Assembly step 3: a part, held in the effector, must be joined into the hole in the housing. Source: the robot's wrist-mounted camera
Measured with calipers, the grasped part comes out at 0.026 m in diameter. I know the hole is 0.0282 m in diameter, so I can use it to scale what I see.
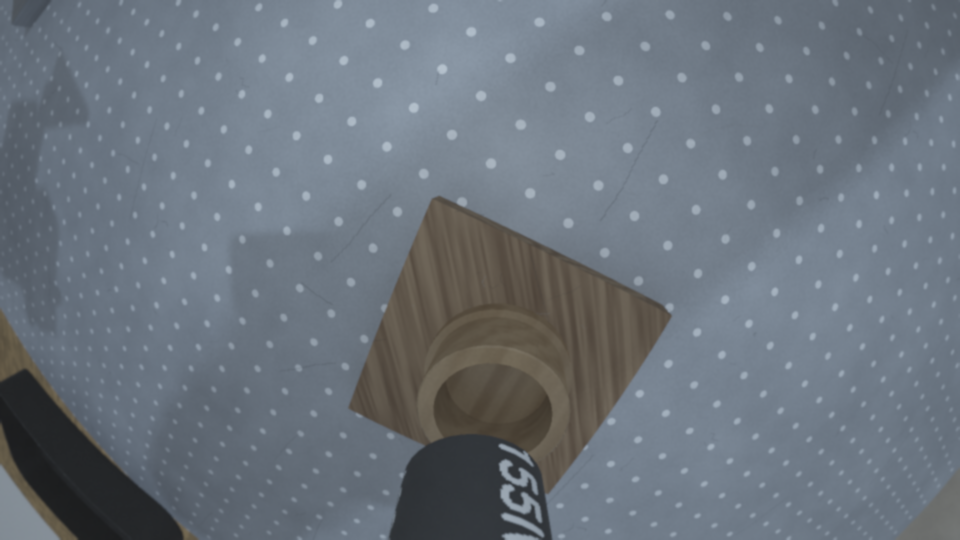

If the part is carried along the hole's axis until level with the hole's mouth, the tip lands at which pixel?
x=485, y=415
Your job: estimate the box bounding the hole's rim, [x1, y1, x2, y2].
[433, 363, 551, 460]
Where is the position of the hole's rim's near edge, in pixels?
x=500, y=364
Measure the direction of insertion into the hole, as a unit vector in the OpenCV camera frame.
[0.10, -0.25, 0.96]
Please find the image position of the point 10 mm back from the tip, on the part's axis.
x=471, y=525
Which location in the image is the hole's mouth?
x=492, y=415
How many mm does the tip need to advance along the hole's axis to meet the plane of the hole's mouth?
24.9 mm
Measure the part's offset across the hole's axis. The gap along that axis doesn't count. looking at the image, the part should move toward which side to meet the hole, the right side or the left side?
the right side
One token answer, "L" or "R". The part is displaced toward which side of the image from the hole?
L
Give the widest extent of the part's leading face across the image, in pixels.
139 px
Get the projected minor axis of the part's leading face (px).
98 px
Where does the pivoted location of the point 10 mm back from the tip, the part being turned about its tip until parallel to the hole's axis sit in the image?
x=465, y=525
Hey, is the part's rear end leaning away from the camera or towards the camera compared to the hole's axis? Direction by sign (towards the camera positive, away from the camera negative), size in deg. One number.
1
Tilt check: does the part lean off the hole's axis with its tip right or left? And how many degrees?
Left, 5°
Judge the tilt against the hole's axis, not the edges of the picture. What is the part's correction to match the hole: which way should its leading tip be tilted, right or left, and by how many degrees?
Right, 5 degrees
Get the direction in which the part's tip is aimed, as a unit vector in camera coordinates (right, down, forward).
[0.01, -0.24, 0.97]
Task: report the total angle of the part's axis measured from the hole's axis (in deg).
5°
